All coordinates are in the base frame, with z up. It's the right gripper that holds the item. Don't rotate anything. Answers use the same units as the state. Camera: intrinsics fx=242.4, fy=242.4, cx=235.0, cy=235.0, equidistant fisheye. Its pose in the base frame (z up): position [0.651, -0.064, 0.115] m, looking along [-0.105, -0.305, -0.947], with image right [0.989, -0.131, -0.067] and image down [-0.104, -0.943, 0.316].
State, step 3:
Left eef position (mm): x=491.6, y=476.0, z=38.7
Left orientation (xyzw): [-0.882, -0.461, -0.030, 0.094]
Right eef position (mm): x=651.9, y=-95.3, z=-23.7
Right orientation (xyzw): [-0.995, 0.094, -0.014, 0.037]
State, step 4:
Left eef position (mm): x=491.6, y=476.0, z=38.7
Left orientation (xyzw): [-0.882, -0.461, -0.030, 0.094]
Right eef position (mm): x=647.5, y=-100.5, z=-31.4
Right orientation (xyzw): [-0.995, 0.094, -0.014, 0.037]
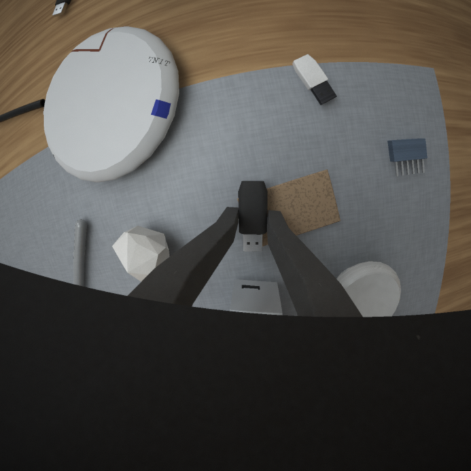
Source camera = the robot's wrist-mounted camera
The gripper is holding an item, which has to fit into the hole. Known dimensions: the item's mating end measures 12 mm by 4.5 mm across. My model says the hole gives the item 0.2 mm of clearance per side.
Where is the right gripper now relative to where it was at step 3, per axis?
x=-4.4, y=-5.2, z=-7.7

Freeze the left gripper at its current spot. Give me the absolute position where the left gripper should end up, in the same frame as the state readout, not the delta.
x=491.6, y=476.0, z=38.7
